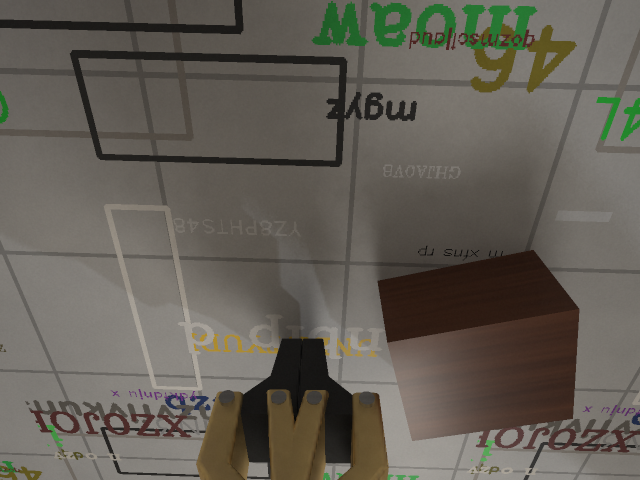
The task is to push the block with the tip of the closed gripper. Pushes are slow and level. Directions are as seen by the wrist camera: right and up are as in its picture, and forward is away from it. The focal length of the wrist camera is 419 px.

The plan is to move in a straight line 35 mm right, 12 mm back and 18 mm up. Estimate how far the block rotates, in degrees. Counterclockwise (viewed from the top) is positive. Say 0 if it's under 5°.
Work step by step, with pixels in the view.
The push goes from [303, 362] to [406, 317].
In the view, it goes mostly right.
The center of mass is at [471, 347]. Projected to the push's height, it's at [466, 335].
The push's line passes above the center of mass.
Pushing right, above the center of mass, turns it clockwise.
Answer: -19
